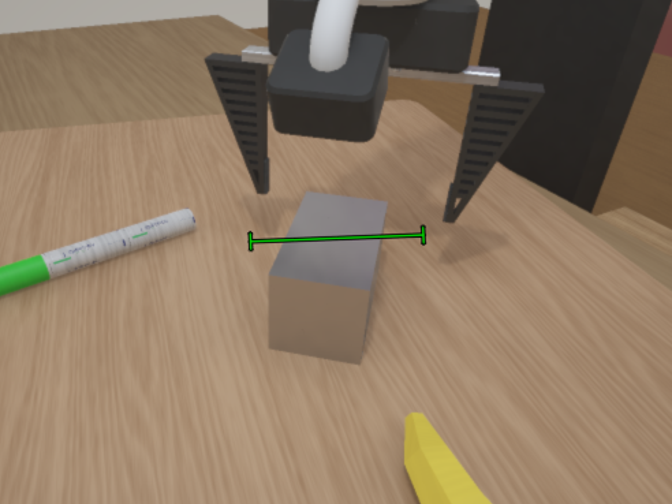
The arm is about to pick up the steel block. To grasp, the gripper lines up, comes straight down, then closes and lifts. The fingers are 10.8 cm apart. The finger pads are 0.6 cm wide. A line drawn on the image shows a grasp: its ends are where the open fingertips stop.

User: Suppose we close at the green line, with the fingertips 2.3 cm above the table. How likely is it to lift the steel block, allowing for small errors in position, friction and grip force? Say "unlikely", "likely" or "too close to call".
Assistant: unlikely
